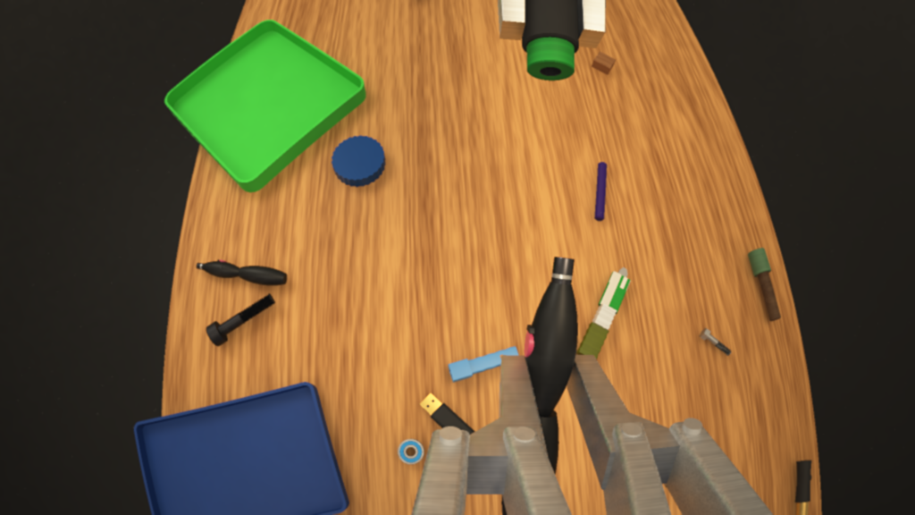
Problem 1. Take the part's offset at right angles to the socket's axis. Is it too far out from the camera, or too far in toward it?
Too far in toward the camera, 2.7 mm.
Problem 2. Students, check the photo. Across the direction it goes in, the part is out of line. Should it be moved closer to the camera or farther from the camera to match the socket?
Farther
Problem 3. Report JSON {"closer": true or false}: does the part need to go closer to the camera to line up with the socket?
{"closer": false}
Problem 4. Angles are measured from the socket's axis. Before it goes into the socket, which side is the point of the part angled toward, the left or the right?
It's angled toward the right.
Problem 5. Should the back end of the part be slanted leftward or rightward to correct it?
It should be slanted rightward.
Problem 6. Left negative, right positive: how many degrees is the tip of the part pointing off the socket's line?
4.4°
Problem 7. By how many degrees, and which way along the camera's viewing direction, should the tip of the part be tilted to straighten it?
3.5° away from the camera
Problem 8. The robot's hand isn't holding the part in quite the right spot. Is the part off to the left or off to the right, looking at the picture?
It's off to the right.
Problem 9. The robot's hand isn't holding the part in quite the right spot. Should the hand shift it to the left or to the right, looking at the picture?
It should shift it to the left.
